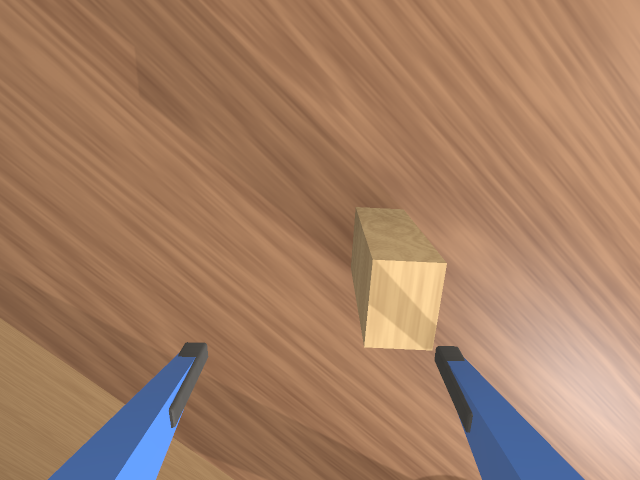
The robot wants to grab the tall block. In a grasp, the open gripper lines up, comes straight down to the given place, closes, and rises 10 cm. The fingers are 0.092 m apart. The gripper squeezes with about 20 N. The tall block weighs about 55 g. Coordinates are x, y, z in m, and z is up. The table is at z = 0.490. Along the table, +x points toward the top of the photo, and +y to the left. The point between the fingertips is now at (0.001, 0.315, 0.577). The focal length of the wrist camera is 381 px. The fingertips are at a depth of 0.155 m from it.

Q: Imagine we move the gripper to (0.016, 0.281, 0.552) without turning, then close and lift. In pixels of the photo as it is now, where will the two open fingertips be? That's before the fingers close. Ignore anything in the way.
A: (296, 290) and (499, 293)

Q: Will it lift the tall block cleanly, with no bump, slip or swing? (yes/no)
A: yes

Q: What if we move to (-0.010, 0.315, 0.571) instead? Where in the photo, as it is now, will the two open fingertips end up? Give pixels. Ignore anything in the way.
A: (214, 364) and (428, 367)

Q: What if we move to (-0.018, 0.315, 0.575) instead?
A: (212, 386) and (429, 389)

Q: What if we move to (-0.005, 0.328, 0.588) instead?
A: (167, 380) and (407, 384)
